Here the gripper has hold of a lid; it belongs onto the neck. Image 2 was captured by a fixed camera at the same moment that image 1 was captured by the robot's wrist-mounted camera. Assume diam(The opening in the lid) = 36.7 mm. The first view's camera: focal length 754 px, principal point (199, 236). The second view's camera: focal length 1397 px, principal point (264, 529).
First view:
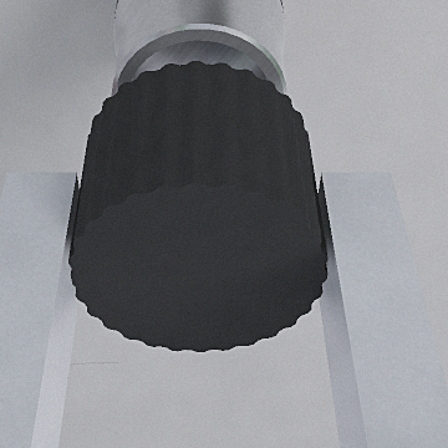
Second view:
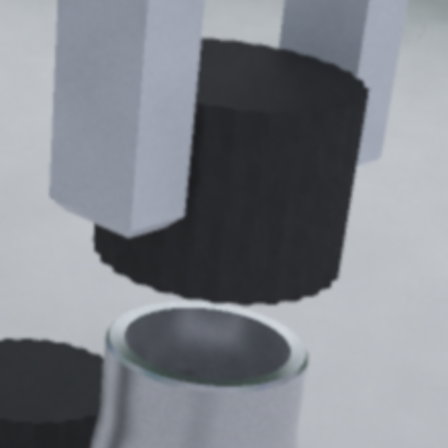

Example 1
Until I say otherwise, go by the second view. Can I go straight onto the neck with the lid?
Yes. It's lined up and straight, so guide it straight on.
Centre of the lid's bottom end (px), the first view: (198, 155)
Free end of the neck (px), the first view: (199, 103)
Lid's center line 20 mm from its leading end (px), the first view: (198, 231)
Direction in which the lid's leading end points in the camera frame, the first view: [0.00, -0.73, 0.69]
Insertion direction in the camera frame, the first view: [0.00, -0.72, 0.69]
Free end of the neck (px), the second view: (208, 341)
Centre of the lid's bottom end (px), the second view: (217, 254)
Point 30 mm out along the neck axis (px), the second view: (226, 175)
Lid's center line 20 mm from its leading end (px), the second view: (230, 138)
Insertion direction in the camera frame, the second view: [-0.12, 0.84, 0.53]
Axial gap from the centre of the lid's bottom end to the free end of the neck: 16.3 mm
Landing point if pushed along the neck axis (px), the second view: (207, 341)
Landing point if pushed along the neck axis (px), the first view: (198, 103)
